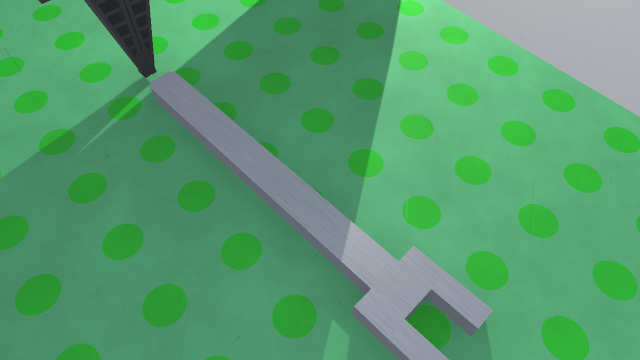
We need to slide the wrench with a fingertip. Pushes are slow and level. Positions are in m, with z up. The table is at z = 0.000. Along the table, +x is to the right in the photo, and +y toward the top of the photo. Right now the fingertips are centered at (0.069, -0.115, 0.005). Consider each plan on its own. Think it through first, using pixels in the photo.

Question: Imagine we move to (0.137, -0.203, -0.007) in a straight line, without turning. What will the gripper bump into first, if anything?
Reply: Path of the gripper's tip: (147, 72) to (215, 163)
Height above the table: 0.005 m to -0.007 m
After 0.018 m, a finger hits the wrench at (153, 80).
Answer: The wrench

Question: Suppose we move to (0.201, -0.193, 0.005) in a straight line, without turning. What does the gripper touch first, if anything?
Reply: Path of the gripper's tip: (147, 72) to (300, 143)
Height above the table: 0.005 m to 0.005 m
After 0.018 m, a finger hits the wrench at (159, 76).
Answer: The wrench

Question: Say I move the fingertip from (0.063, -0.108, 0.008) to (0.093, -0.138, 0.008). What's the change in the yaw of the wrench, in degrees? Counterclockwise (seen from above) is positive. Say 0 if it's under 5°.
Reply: Center of mass: (296, 202)
Path: (141, 63) to (169, 88)
Looking along the push, its line passes 0.001 m left of the center of mass.
That leaves almost no lever to turn it.
Answer: 0
